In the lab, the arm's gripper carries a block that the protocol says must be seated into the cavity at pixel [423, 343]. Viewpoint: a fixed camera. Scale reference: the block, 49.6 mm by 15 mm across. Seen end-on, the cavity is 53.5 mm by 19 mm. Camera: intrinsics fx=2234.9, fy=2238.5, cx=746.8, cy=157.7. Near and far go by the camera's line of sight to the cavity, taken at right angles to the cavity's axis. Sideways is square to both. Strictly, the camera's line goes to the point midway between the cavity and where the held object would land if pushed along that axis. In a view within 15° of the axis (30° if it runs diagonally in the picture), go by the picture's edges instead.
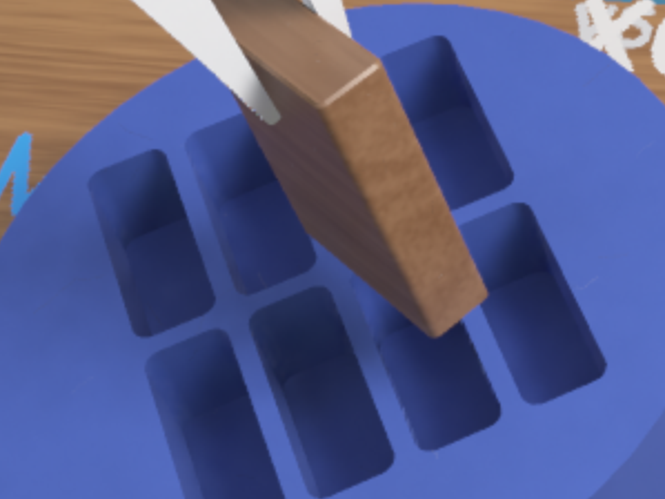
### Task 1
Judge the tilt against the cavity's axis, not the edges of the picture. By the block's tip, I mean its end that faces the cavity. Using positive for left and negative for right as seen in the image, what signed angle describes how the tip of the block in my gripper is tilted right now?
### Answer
-2.7°
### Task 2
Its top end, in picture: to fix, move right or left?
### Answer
right
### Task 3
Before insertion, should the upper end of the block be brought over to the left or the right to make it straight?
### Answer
right
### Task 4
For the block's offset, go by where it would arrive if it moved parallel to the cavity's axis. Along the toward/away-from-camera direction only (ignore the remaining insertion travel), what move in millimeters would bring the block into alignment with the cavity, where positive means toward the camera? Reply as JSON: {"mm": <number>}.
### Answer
{"mm": 8.4}
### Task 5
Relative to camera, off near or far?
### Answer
Far
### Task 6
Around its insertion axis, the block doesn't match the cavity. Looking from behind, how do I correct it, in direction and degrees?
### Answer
Clockwise by 19.5°
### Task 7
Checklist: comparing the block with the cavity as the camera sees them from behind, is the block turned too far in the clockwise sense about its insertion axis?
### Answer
No
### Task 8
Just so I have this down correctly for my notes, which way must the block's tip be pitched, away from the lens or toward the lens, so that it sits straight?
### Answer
Away
